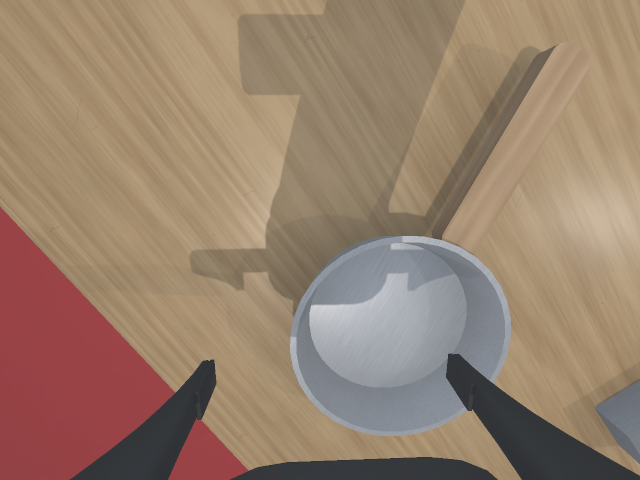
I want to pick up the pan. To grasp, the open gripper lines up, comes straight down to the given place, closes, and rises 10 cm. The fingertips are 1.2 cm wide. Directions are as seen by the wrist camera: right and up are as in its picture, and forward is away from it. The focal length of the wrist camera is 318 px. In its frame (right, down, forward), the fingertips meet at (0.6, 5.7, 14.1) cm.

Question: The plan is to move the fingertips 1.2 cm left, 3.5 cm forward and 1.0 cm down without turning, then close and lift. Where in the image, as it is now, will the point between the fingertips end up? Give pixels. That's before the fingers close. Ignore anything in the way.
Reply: (309, 360)

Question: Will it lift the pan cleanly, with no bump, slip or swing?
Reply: No
